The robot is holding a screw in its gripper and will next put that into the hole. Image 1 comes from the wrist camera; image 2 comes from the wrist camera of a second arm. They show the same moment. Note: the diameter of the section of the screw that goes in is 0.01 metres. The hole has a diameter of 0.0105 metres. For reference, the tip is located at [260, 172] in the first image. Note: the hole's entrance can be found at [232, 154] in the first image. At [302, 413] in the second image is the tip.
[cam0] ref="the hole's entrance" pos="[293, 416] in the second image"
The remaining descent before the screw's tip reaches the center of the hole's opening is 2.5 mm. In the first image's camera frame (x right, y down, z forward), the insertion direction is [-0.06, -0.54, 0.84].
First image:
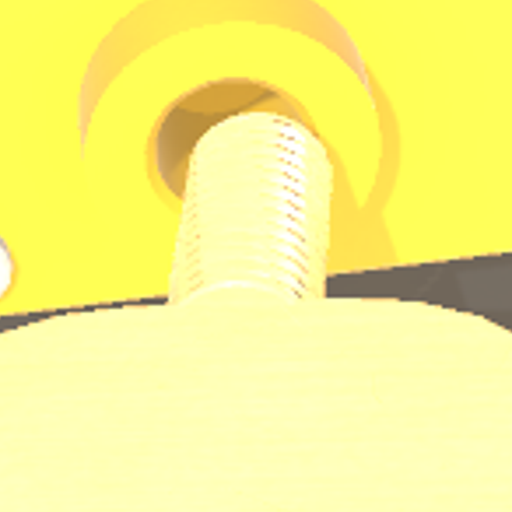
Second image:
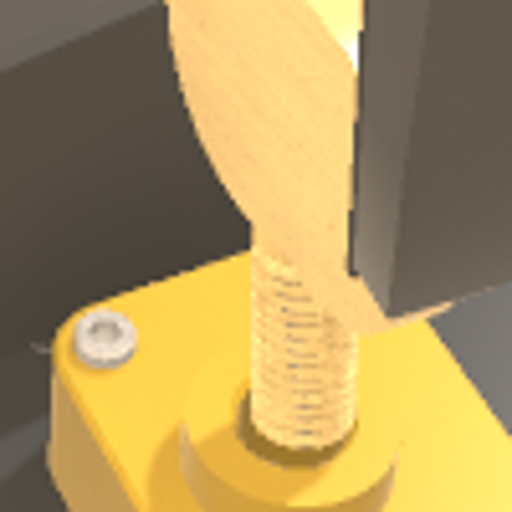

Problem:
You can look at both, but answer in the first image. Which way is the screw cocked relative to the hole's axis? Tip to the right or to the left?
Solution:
Right
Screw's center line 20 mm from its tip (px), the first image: [242, 335]
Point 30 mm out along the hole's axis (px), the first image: [278, 404]
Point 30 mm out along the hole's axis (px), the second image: [322, 200]
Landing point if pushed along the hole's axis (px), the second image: [300, 429]
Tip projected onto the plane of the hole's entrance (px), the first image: [256, 153]

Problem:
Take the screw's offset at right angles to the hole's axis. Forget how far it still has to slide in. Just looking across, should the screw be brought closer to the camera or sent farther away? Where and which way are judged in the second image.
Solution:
farther away

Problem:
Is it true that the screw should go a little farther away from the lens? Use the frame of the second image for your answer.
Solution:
Yes
